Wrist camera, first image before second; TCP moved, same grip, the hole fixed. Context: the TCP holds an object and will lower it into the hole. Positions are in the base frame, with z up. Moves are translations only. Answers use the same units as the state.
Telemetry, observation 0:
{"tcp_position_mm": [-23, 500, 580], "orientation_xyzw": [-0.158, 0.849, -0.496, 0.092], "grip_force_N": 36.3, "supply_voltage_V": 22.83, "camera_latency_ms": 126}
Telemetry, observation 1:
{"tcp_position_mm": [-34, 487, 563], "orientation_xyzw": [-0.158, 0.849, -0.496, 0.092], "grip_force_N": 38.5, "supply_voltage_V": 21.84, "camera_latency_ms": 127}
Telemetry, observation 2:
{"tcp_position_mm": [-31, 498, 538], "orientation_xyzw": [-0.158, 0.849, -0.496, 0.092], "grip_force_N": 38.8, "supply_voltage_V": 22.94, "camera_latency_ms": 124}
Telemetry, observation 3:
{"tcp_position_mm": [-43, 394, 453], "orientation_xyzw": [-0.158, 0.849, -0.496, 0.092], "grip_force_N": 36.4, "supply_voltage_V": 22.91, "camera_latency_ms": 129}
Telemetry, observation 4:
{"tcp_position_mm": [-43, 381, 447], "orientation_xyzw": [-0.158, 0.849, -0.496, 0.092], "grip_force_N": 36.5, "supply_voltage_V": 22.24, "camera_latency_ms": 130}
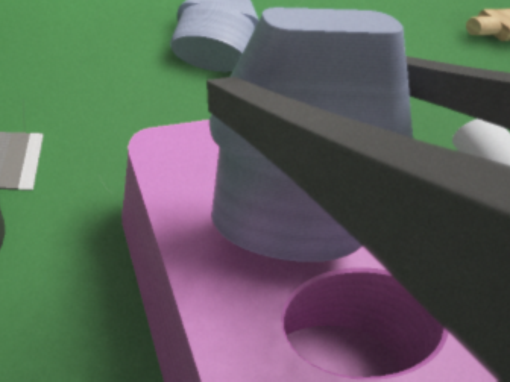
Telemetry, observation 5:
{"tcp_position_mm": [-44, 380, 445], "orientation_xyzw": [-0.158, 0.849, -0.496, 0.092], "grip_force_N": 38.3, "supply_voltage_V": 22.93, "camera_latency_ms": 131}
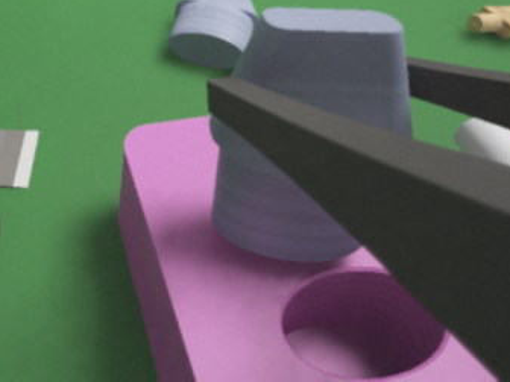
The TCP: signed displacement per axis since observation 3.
[-1, -14, -8]
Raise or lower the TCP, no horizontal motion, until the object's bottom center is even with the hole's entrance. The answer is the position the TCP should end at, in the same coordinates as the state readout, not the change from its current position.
[-44, 380, 442]
